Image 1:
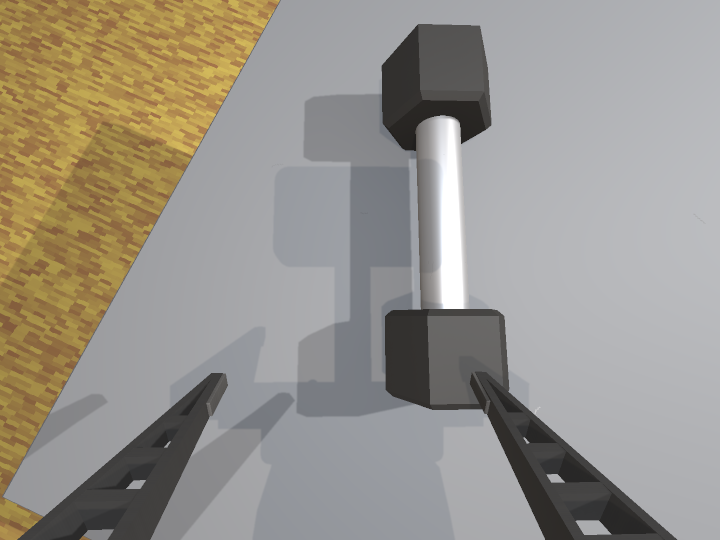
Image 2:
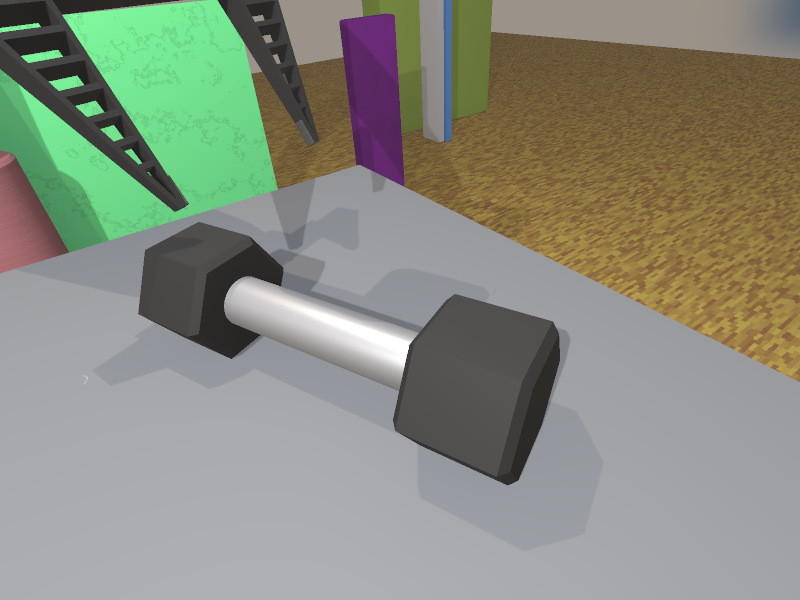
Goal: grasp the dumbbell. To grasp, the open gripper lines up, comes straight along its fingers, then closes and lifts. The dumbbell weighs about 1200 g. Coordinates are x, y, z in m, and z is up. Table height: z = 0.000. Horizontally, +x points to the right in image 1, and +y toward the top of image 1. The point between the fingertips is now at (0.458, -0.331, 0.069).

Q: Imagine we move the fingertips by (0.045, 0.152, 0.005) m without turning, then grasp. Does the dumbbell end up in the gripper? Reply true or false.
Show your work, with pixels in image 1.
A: Open fingertips: (354, 2) and (561, 8)
Their height above the table: 0.074 m
Way in: clear.
Between the pads: nothing. They close 0.022 m short of it.
Answer: false
